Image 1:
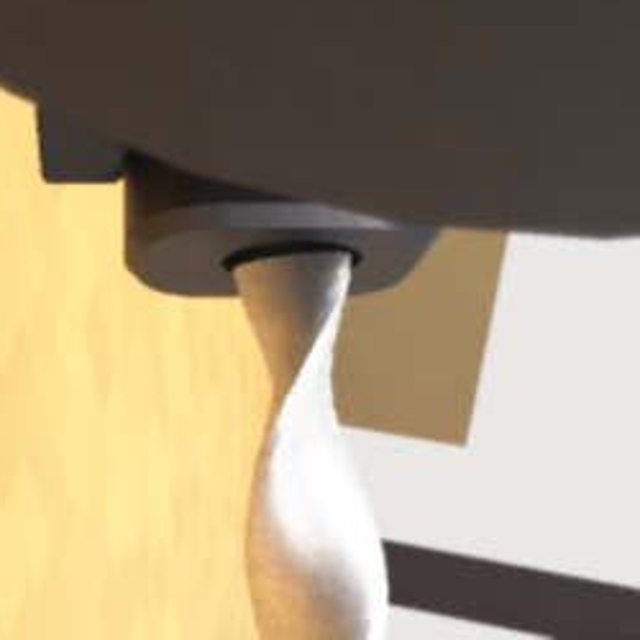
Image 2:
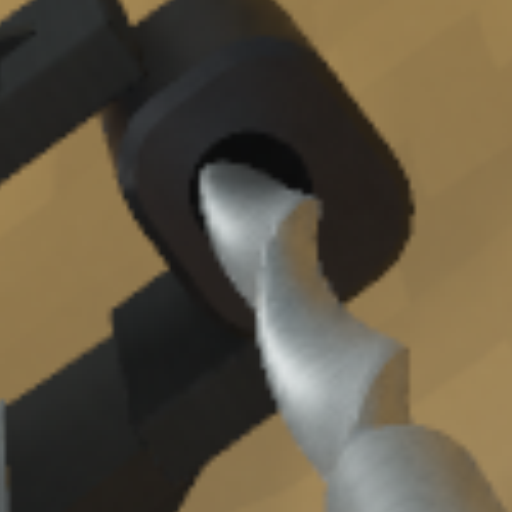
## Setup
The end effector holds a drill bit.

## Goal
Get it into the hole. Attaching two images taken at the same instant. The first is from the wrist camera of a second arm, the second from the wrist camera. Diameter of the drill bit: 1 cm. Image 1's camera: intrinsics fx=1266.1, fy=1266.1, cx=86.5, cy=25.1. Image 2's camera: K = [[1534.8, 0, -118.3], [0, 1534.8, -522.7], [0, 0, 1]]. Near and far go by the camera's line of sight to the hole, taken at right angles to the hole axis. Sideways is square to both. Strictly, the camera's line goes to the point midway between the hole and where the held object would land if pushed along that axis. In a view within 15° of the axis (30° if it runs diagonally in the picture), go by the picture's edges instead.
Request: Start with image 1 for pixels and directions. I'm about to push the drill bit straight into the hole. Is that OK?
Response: Yes. It's lined up and straight, so push it straight in.
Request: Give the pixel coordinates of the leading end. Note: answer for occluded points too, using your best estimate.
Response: (291, 263)
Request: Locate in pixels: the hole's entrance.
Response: (291, 261)
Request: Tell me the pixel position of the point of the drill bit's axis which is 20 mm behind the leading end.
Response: (311, 531)
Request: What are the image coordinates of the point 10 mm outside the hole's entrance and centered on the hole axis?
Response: (300, 389)
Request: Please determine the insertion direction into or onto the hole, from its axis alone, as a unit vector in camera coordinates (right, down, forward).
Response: [0.00, -0.89, 0.45]
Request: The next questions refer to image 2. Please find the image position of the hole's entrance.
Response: (251, 194)
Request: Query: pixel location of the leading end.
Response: (251, 195)
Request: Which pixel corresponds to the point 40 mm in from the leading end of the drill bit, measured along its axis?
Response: (376, 444)
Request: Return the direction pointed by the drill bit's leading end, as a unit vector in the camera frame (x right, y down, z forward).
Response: [0.04, 0.06, 1.00]
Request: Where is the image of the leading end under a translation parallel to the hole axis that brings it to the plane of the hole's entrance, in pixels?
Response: (251, 194)
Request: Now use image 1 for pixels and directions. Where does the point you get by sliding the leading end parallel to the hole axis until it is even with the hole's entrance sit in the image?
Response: (291, 261)
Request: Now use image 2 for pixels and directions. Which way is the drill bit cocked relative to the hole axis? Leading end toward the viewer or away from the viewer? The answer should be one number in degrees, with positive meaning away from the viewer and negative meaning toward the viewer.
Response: 0
